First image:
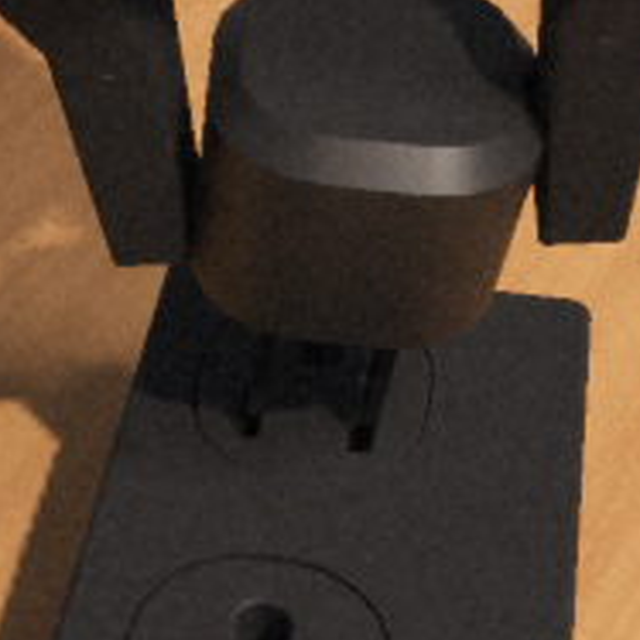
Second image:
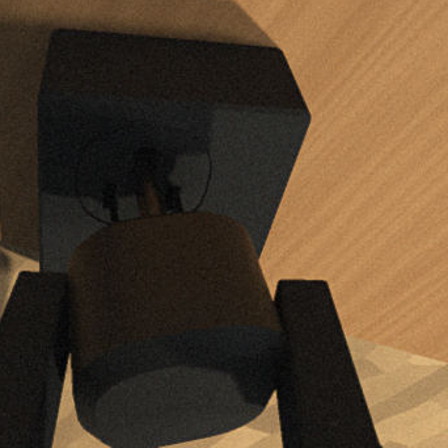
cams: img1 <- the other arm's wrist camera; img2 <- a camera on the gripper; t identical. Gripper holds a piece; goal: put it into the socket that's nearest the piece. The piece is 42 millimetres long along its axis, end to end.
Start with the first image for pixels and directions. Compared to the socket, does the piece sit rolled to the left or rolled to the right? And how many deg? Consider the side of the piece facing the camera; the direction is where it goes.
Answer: 7 deg right
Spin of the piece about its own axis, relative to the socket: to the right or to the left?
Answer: Right
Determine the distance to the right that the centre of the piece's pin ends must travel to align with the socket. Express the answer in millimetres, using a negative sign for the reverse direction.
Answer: 0.0
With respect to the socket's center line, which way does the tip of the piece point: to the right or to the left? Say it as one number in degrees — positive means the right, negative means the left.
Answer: -6
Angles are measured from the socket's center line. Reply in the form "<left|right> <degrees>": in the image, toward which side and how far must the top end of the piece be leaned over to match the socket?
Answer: left 6
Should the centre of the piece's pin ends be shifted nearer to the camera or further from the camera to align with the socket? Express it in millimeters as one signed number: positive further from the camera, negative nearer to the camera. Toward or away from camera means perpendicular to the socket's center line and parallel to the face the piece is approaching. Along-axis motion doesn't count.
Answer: -0.1
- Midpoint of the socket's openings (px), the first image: (312, 384)
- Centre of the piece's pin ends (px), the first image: (314, 367)
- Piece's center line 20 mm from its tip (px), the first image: (342, 236)
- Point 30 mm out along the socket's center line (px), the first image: (323, 177)
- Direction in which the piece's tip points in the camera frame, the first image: [-0.05, 0.59, 0.81]
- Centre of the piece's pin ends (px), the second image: (144, 190)
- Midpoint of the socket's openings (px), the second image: (143, 181)
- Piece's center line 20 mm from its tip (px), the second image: (160, 274)
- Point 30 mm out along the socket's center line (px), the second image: (149, 313)
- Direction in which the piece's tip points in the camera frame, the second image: [-0.19, -0.63, 0.75]
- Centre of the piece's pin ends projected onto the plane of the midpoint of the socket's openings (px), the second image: (143, 180)
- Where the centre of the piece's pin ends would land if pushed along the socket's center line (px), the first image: (313, 383)
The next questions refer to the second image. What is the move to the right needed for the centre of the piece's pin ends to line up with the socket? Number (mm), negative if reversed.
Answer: 0.0
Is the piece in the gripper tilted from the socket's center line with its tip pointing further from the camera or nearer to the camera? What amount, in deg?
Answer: 1 deg nearer
